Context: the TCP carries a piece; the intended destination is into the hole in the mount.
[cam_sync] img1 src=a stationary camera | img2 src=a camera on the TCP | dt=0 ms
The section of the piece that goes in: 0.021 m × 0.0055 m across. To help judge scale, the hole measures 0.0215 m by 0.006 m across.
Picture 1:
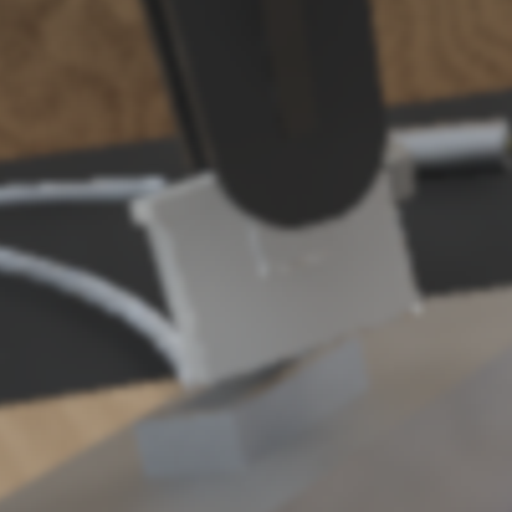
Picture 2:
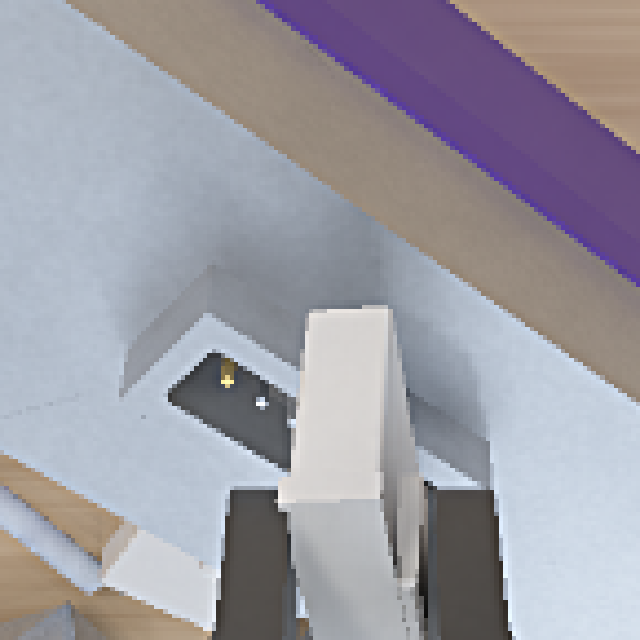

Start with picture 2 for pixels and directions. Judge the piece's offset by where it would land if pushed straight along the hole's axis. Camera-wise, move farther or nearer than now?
Farther
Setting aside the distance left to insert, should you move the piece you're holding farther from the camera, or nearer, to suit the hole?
Farther
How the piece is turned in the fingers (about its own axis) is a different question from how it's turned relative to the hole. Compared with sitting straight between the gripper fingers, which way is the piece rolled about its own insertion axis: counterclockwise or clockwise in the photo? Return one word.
counterclockwise
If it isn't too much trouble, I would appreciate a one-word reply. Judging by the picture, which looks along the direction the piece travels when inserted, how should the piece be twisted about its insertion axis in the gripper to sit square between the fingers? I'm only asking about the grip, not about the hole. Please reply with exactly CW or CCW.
CW
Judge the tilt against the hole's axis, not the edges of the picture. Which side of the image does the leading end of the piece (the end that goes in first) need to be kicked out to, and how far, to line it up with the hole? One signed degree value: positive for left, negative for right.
2°
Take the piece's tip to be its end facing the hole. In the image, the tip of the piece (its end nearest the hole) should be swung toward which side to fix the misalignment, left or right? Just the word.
left
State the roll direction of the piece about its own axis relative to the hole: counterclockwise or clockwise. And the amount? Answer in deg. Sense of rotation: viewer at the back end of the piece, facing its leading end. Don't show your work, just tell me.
42° clockwise
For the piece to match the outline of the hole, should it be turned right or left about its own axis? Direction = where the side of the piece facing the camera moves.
left
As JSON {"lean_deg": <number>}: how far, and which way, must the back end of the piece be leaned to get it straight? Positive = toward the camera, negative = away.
{"lean_deg": 3}
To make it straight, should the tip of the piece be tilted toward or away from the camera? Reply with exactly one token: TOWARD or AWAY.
AWAY
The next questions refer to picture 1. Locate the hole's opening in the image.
(249, 377)
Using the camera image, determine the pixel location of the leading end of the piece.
(305, 347)
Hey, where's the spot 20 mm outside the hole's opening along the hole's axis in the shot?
(204, 163)
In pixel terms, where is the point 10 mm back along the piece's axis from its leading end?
(276, 240)
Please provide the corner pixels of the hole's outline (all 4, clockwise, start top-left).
(165, 413), (273, 349), (329, 342), (223, 407)
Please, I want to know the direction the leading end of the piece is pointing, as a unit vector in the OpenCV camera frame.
[0.30, 0.92, 0.26]
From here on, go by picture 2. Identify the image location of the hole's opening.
(310, 448)
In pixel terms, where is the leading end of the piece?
(371, 419)
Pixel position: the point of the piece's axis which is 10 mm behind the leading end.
(362, 531)
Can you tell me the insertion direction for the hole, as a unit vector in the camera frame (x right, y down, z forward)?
[0.01, -0.73, 0.68]
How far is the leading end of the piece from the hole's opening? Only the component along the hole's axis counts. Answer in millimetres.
2.2 mm
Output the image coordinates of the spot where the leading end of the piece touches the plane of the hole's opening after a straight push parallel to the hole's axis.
(371, 398)
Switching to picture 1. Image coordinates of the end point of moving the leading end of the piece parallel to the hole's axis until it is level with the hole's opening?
(310, 370)
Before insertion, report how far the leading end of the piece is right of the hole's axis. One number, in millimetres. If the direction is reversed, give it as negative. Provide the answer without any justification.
5.6
